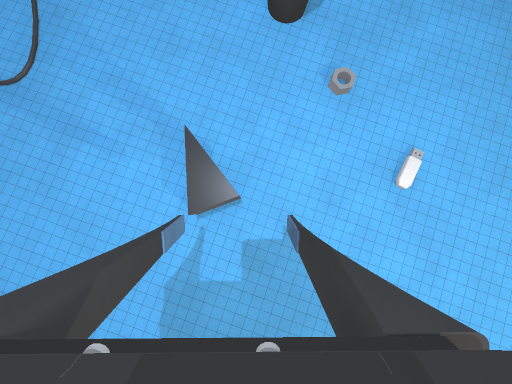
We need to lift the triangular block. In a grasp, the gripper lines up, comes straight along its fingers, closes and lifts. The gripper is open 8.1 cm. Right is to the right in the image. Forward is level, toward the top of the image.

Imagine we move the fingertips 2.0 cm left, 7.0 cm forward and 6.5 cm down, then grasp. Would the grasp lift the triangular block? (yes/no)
yes
